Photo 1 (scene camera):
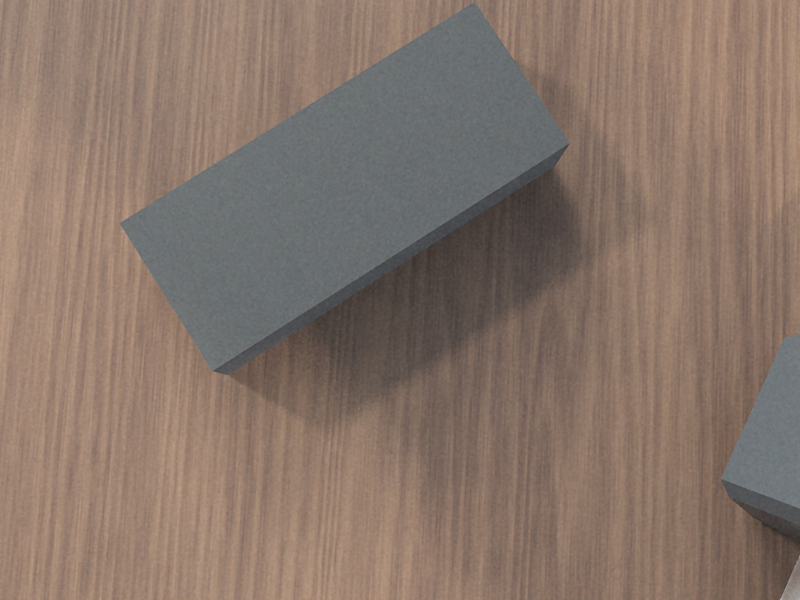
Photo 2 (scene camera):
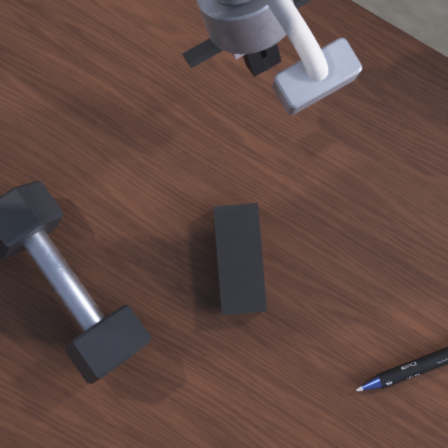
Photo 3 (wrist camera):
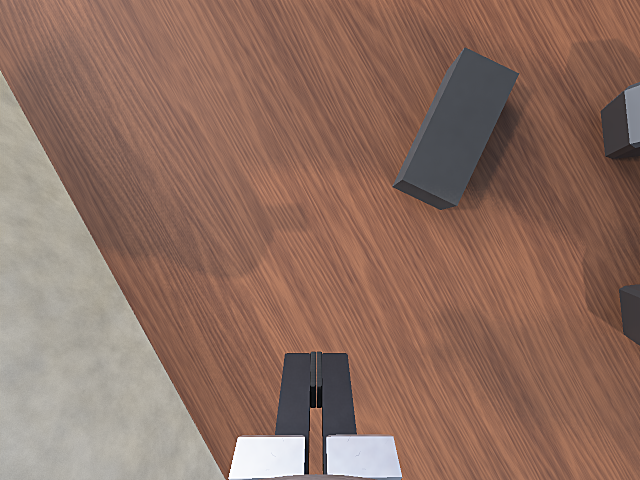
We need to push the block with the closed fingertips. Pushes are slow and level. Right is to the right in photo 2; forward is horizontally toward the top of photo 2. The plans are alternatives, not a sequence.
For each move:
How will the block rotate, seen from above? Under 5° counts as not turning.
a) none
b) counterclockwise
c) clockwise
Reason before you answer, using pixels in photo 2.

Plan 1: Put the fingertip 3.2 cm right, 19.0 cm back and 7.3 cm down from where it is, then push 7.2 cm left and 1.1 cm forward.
Center of mass: [239, 258]
Path: [293, 282] to [218, 270]
Looking along the push, its line passes 1.4 cm left of the center of mass.
Pushing on the left turns it clockwise.
Answer: c

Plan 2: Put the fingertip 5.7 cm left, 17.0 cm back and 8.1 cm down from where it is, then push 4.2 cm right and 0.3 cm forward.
Center of mass: [239, 258]
Path: [200, 262] to [244, 258]
The line of the push goes through the center of mass.
That leaves almost no lever to turn it.
Answer: a

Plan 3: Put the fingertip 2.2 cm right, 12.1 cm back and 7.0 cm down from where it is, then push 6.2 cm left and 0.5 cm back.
Center of mass: [239, 258]
Path: [283, 210] to [218, 216]
Looking along the push, its line passes 4.2 cm right of the center of mass.
Pushing on the right turns it counterclockwise.
Answer: b

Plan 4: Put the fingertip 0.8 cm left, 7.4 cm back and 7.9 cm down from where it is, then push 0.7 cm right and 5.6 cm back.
Center of mass: [239, 258]
Path: [251, 163] to [258, 221]
Looking along the push, its line passes 2.3 cm left of the center of mass.
Pushing on the left turns it clockwise.
Answer: c

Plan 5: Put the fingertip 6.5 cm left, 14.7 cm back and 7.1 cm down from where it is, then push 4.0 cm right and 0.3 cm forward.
Center of mass: [239, 258]
Path: [191, 237] to [234, 234]
Looking along the push, its line passes 2.4 cm left of the center of mass.
Pushing on the left turns it clockwise.
Answer: c

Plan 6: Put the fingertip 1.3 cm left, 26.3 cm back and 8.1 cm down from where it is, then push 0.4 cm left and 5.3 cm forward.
Center of mass: [239, 258]
Path: [247, 359] to [242, 303]
The line of the push goes through the center of mass.
That leaves almost no lever to turn it.
Answer: a
